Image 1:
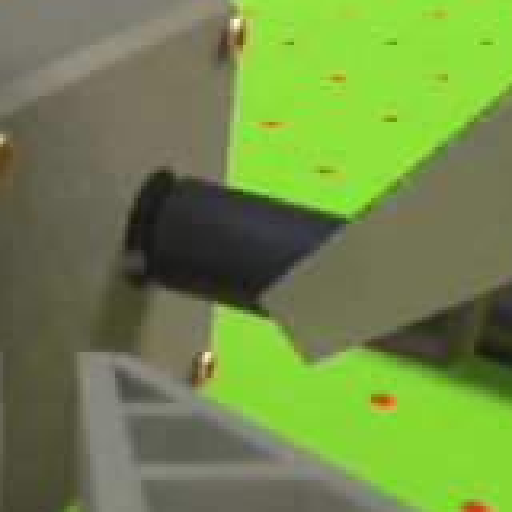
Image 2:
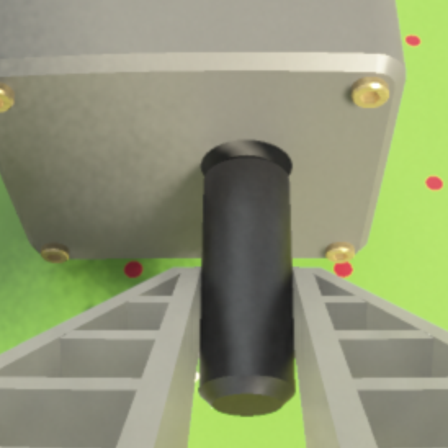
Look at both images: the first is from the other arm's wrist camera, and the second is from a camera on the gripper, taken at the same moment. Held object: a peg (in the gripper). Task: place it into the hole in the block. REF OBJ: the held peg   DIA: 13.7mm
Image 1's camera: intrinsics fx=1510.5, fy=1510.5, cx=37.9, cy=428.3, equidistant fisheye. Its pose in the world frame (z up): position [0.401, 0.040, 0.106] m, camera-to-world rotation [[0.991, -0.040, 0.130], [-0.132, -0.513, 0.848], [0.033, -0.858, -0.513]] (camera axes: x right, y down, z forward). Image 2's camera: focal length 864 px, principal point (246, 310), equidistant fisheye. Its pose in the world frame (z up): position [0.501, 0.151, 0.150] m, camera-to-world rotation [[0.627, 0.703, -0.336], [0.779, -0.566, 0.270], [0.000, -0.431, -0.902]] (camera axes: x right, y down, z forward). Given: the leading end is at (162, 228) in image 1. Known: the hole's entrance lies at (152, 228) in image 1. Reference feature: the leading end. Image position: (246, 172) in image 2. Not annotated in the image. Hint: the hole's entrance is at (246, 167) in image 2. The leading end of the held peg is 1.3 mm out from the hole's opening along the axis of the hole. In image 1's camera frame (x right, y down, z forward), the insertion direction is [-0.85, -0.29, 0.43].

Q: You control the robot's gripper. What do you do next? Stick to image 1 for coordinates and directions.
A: It's lined up and straight, so slide it straight in.

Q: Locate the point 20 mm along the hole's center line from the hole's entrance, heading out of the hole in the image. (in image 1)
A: (307, 270)

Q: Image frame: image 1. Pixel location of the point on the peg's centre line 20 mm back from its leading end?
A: (318, 271)

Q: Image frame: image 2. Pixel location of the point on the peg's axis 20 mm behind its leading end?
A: (246, 283)

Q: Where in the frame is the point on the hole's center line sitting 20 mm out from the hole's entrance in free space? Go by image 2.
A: (246, 276)

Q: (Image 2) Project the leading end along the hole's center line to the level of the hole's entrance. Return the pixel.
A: (246, 166)

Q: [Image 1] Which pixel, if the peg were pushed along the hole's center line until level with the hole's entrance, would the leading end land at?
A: (152, 226)
